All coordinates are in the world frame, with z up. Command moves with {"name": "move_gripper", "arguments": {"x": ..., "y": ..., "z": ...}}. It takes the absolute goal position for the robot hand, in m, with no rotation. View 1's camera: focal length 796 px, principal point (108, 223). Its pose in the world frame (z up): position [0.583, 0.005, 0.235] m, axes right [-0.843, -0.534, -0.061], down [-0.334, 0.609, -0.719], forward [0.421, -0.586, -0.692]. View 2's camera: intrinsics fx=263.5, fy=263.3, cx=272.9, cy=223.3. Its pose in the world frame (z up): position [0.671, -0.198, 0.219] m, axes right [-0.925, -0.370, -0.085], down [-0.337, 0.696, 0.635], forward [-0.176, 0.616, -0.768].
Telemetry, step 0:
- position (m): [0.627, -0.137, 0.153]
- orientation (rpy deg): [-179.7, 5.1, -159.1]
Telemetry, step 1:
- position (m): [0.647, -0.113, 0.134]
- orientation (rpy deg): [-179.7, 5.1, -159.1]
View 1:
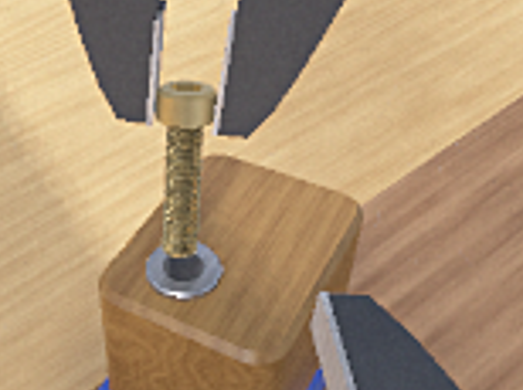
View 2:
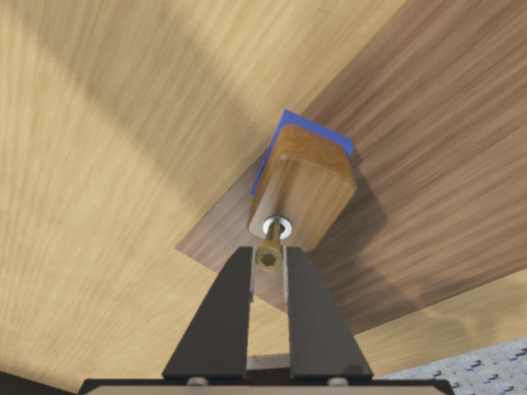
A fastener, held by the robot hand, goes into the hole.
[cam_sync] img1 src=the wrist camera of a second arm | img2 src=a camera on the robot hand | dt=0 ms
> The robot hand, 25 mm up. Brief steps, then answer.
Now at [0.647, -0.113, 0.134]
Move by [0.000, 0.000, 0.025]
x: 0.647 + 0.000 = 0.647
y: -0.113 + 0.000 = -0.113
z: 0.134 + 0.025 = 0.159
=> {"name": "move_gripper", "arguments": {"x": 0.647, "y": -0.113, "z": 0.159}}

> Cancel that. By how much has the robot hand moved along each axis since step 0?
[0.020, 0.024, -0.019]

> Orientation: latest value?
[-179.7, 5.1, -159.1]
